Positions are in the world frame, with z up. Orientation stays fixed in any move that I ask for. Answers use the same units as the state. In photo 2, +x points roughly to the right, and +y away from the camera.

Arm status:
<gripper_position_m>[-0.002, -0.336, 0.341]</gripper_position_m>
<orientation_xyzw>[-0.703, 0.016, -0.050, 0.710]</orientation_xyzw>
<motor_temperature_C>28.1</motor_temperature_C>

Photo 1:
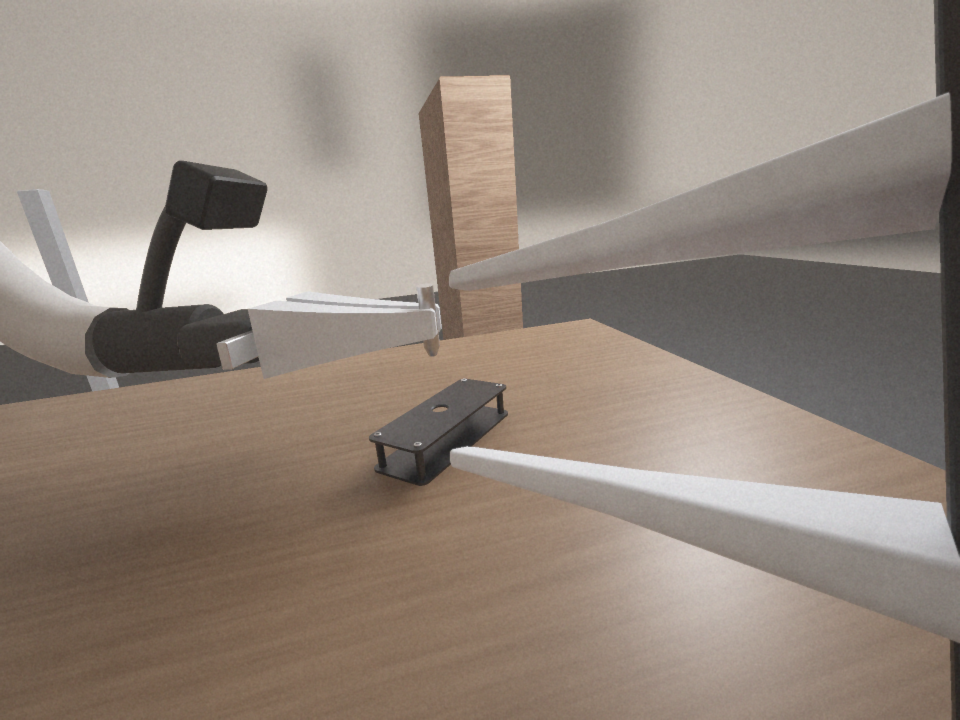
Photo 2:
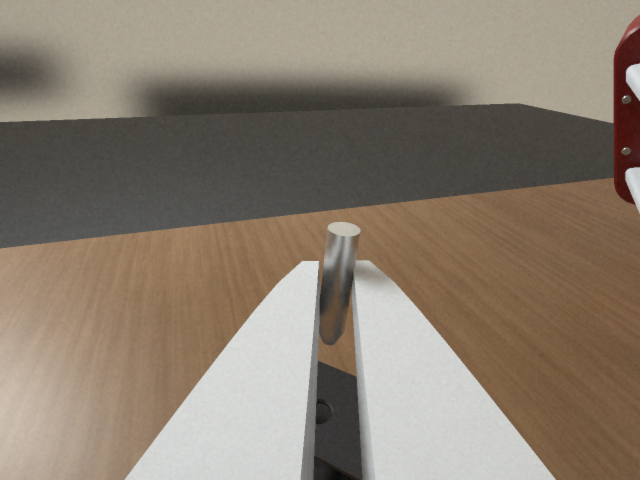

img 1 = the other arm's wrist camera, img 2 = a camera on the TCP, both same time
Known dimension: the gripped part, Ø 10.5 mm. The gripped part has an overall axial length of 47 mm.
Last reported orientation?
[-0.703, 0.016, -0.050, 0.710]

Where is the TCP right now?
[-0.002, -0.336, 0.341]

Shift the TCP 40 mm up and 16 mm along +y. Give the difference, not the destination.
[0.000, 0.016, 0.040]
